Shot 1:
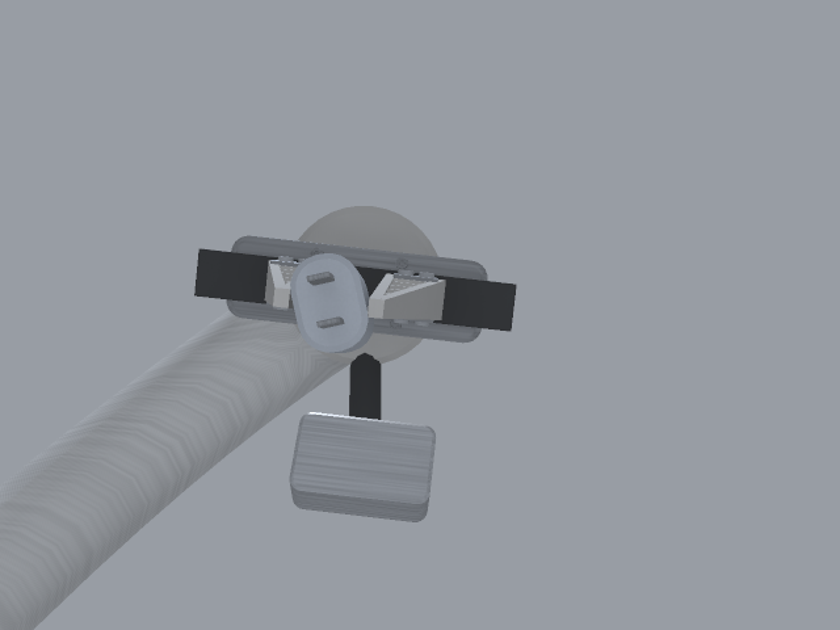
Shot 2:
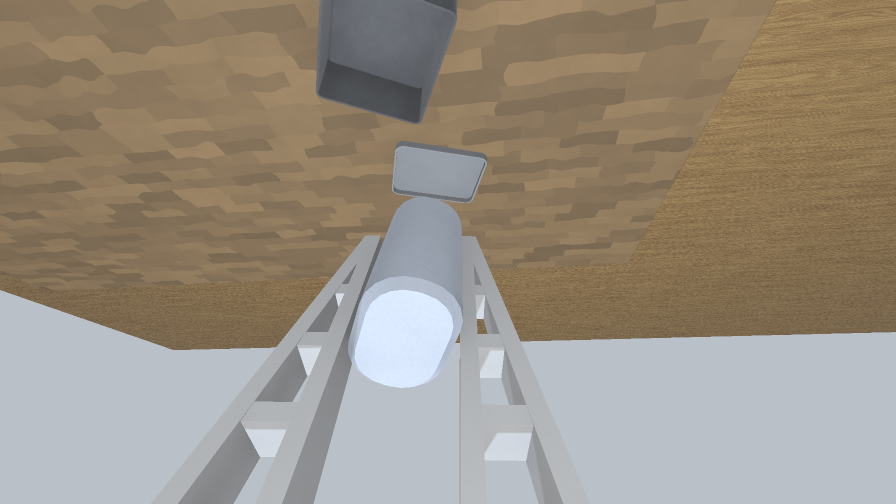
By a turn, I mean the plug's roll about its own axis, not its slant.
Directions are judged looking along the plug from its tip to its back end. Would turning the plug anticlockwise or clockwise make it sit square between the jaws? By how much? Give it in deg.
19 deg clockwise
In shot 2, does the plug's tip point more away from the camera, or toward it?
away
